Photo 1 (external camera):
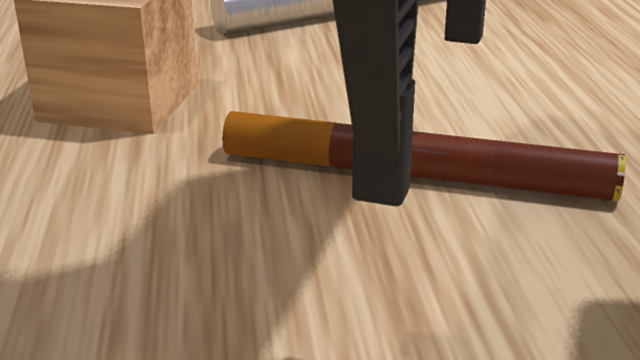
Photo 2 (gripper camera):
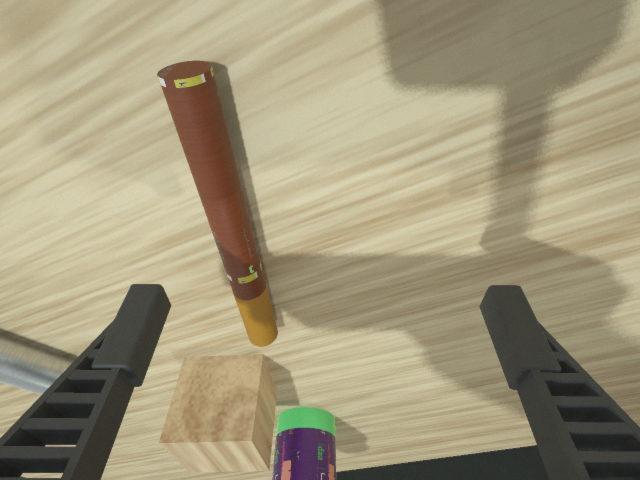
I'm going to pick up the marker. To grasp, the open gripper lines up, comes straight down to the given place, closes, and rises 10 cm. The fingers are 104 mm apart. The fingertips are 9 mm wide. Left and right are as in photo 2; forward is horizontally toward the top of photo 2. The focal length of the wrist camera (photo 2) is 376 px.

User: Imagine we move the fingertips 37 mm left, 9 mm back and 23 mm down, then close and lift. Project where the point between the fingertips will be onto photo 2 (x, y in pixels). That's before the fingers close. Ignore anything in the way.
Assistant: (230, 262)

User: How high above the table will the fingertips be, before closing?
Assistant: 22 mm

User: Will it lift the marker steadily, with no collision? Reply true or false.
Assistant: false

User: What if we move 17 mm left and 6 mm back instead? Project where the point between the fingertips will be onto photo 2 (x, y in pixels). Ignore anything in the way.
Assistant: (273, 307)

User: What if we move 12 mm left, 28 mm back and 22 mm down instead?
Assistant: (295, 295)
